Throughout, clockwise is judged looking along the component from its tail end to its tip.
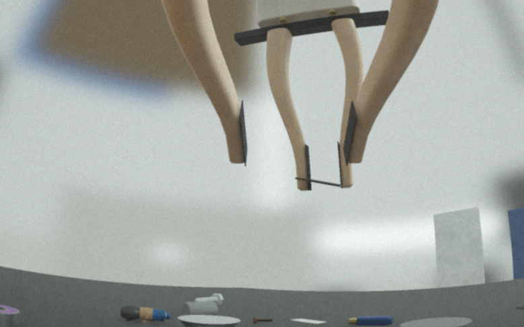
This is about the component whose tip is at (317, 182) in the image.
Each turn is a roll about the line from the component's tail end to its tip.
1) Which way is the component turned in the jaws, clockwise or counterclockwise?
counterclockwise

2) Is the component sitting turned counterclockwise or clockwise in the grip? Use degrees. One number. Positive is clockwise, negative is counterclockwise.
-14
